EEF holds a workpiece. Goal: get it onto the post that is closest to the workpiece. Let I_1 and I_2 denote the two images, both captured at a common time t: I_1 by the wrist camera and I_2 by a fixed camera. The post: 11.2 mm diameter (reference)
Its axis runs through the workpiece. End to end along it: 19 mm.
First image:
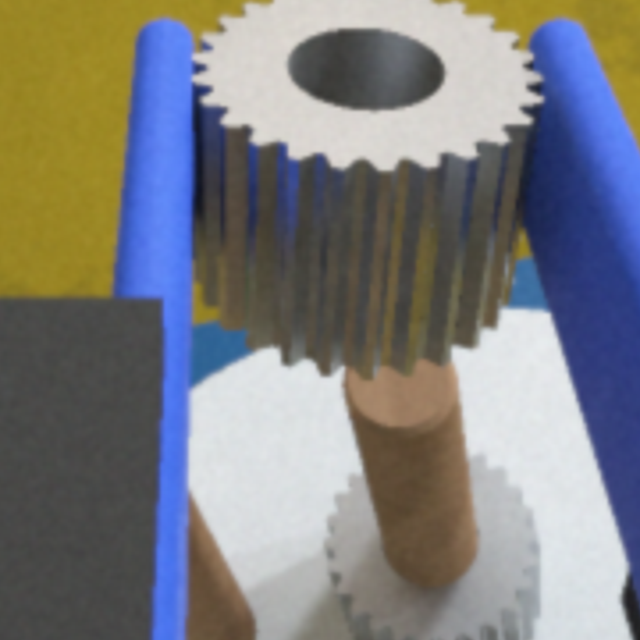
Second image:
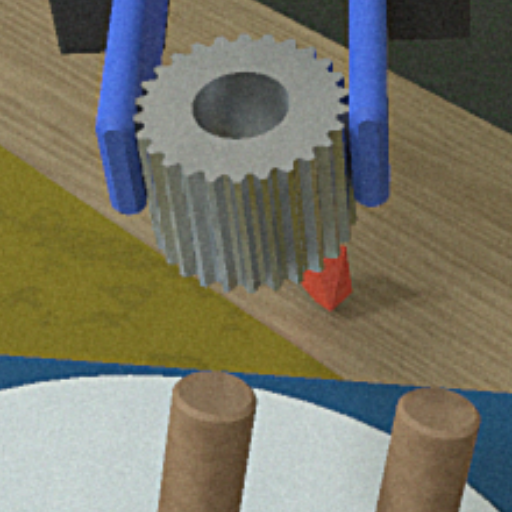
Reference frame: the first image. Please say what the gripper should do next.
Swing the workpiece's upper end 12° left and 16° towards the camera, pivoting on its lower end. Move the workpiece 2.1 mm right and 2.5 mm away from the camera. Then guide it straight on.
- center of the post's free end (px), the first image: [399, 379]
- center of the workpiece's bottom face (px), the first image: [351, 265]
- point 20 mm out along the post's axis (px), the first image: [377, 268]
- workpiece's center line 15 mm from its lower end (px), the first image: [362, 110]
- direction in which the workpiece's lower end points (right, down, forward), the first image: [0.00, 0.83, 0.55]
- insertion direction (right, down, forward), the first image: [0.20, 0.62, 0.76]
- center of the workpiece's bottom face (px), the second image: [254, 216]
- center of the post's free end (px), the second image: [215, 392]
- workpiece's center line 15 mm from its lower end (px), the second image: [243, 128]
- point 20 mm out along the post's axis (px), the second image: [233, 261]
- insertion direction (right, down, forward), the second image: [-0.13, 0.84, 0.53]
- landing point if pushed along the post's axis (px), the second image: [230, 382]
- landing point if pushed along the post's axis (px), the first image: [382, 407]

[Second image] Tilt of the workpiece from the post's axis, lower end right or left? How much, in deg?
right, 11°
